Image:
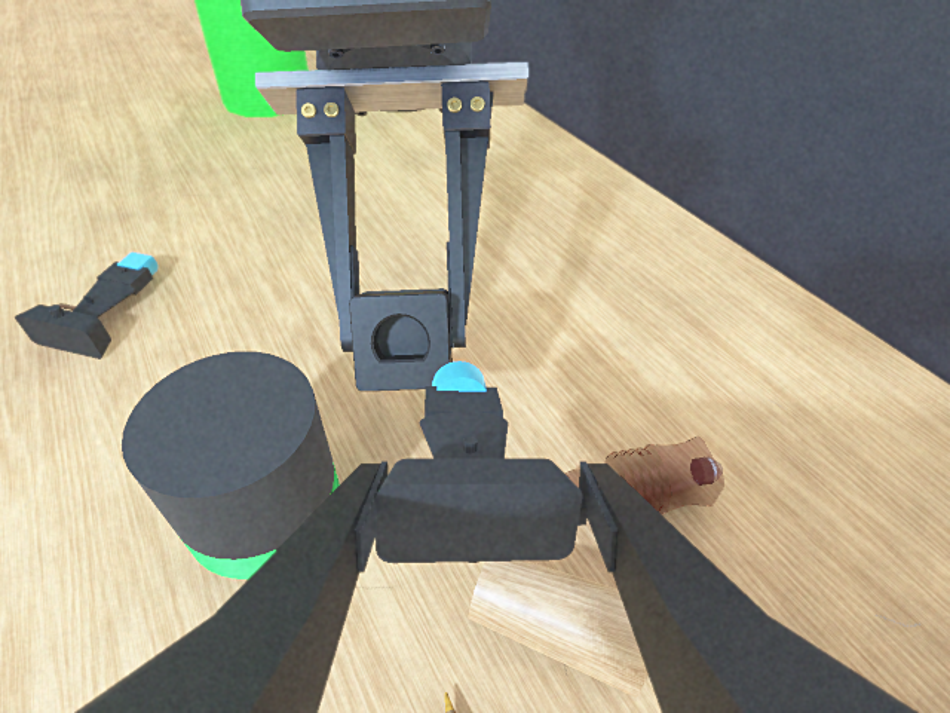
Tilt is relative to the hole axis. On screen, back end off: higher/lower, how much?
Lower, 13°
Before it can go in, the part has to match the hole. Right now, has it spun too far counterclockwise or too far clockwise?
clockwise
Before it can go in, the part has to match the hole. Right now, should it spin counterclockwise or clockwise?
counterclockwise
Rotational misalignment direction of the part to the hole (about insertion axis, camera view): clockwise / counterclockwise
clockwise
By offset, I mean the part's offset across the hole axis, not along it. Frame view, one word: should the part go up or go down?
up
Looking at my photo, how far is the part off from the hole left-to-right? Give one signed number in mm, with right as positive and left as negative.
+20.3 mm
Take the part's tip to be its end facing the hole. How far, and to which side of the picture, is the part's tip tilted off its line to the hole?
5° to the left
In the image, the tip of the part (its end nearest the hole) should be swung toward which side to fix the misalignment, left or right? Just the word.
right
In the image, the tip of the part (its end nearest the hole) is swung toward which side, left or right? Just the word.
left
